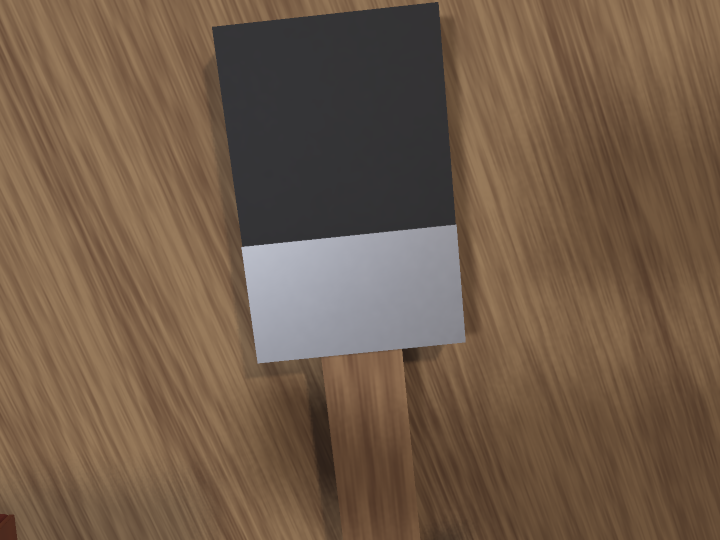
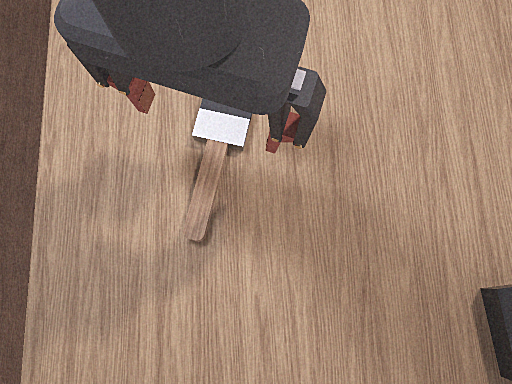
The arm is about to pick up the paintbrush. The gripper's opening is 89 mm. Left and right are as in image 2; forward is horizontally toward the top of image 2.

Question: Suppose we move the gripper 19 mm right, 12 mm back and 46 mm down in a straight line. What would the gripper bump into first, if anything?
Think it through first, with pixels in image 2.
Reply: Path of the gripper's tip: (209, 122) to (237, 157)
Height above the table: 75 mm to 29 mm
Nothing is in the way.
Answer: Nothing
